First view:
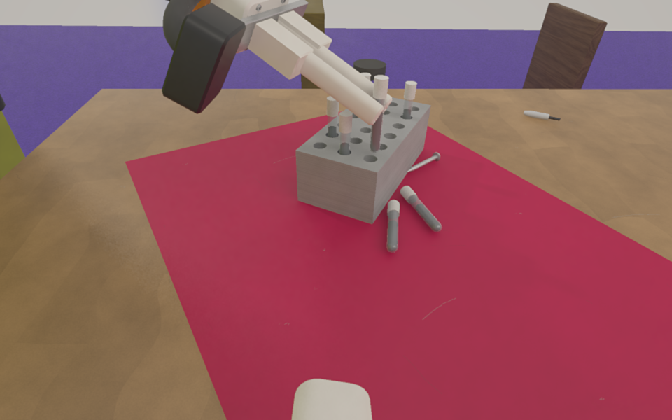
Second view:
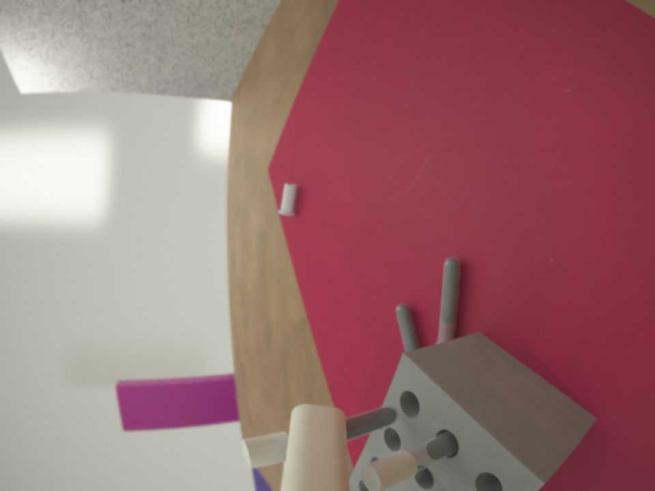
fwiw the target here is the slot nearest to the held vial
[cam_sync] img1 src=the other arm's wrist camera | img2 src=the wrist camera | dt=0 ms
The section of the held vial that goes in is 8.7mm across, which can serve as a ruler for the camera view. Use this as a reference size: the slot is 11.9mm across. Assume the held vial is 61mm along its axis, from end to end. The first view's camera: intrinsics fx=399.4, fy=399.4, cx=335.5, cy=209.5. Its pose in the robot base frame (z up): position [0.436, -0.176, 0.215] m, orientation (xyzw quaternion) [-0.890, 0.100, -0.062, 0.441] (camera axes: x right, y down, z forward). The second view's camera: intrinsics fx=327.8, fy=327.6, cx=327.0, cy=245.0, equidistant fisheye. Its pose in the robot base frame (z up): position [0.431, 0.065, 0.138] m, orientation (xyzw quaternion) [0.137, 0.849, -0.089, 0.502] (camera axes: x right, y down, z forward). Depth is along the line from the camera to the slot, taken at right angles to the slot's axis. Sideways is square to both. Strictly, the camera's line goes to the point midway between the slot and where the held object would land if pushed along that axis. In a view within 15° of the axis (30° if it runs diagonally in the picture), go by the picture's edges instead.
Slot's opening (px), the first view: (370, 158)
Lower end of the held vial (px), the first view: (374, 151)
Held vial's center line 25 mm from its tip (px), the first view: (377, 123)
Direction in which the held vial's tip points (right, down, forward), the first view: [-0.03, 0.81, 0.59]
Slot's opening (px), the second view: (409, 404)
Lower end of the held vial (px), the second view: (396, 412)
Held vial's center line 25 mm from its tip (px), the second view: (342, 430)
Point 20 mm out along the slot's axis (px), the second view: (368, 418)
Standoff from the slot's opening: 4 mm
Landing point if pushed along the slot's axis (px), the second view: (404, 410)
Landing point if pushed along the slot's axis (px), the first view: (373, 156)

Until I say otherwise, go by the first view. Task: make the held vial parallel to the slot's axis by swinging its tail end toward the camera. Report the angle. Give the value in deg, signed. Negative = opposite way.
1

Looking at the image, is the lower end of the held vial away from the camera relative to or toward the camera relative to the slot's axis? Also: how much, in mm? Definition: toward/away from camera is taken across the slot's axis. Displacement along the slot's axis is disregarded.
4 mm away

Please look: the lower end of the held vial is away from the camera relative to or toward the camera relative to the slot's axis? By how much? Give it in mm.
4 mm away

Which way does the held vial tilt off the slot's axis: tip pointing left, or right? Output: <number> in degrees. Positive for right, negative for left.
0

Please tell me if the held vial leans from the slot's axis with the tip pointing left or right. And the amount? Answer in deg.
0°

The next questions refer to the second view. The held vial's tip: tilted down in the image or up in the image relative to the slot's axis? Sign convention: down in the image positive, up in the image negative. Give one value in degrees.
-1
